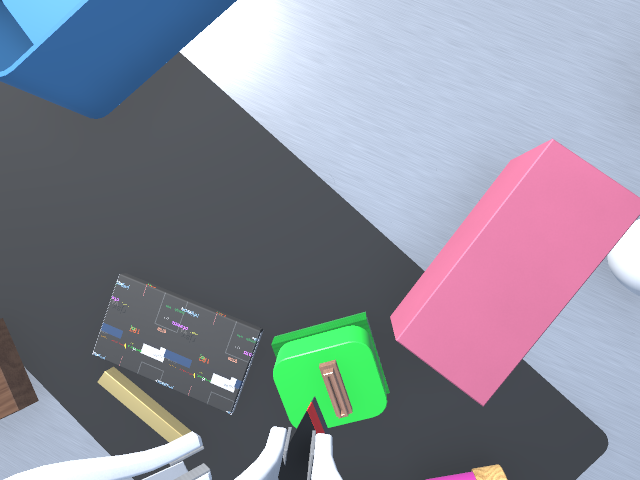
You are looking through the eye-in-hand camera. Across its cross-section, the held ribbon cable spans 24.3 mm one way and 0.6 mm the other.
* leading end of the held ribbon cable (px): (323,417)
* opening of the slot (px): (335,396)
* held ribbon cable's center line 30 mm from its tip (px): (299,466)
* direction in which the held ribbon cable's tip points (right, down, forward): [0.34, -0.30, 0.89]
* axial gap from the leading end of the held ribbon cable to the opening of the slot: 29.6 mm
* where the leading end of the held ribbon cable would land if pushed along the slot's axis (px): (325,382)
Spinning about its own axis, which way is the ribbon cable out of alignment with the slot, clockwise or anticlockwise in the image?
It's out anticlockwise.
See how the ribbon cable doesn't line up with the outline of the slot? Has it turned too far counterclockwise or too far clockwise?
counterclockwise
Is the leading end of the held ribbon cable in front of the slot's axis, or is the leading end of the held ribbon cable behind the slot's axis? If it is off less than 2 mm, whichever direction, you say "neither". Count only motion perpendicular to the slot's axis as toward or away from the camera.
in front
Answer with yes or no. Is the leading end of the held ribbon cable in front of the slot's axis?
yes
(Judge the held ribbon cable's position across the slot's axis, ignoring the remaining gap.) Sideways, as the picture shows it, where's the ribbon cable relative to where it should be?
Too far left
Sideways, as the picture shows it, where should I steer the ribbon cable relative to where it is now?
Further right
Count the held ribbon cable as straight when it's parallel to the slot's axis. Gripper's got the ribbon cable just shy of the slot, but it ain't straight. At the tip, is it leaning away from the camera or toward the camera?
Toward
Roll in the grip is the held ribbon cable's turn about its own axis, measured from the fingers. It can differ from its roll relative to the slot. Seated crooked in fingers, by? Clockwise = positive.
-29°
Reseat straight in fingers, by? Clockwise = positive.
+29°
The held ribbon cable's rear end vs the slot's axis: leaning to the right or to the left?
left
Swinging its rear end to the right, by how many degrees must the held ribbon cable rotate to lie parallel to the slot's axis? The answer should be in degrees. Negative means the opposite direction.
17
